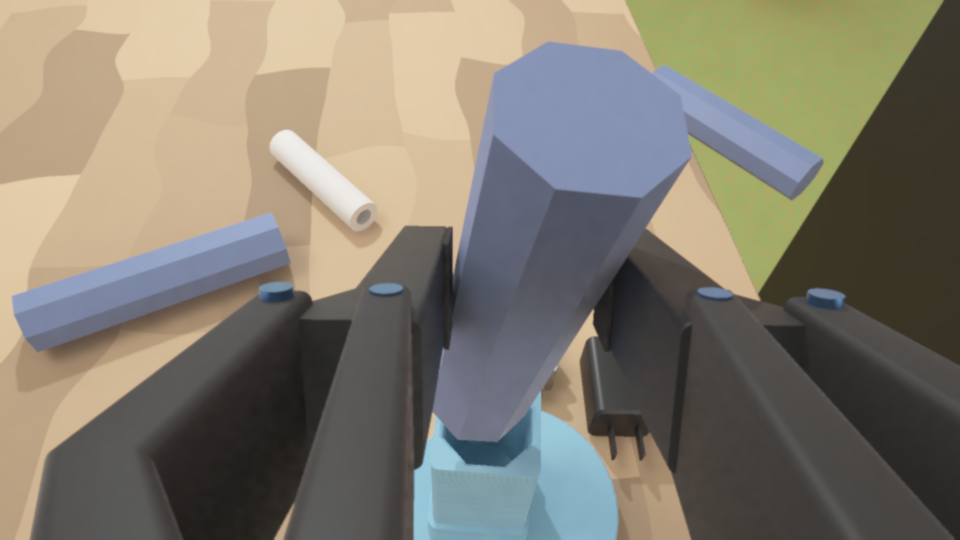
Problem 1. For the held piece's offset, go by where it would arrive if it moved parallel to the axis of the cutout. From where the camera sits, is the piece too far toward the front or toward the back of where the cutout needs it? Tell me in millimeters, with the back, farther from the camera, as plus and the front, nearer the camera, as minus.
+0.7 mm
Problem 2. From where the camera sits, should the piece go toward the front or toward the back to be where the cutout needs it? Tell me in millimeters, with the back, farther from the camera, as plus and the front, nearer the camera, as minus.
-0.7 mm
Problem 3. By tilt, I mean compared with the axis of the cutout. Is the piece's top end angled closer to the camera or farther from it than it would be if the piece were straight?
It's angled closer to the camera.
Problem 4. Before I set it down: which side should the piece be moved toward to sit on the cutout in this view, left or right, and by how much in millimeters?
Right, 4.1 millimeters
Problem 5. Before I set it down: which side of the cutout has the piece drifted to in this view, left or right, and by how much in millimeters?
Left, 4.1 millimeters
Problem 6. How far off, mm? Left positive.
4.1 mm
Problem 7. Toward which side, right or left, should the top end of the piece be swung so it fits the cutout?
left
